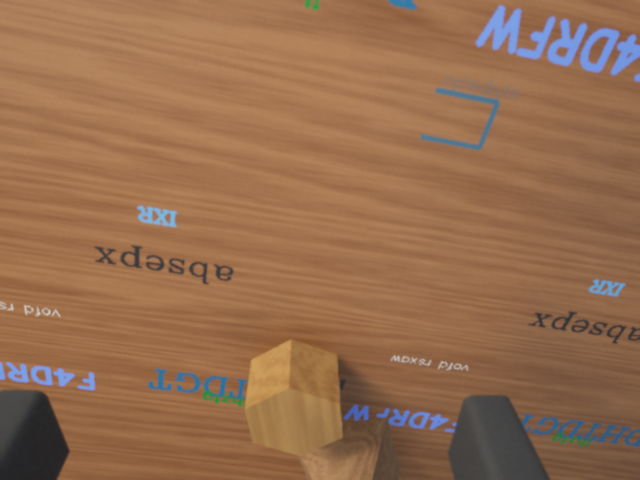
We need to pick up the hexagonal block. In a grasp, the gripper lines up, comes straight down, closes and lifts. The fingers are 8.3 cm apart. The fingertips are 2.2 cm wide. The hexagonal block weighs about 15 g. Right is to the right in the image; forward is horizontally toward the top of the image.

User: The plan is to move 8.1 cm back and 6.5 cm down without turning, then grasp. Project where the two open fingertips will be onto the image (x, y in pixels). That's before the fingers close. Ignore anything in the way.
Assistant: (186, 412) and (388, 414)

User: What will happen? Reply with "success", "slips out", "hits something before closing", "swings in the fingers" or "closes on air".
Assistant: success
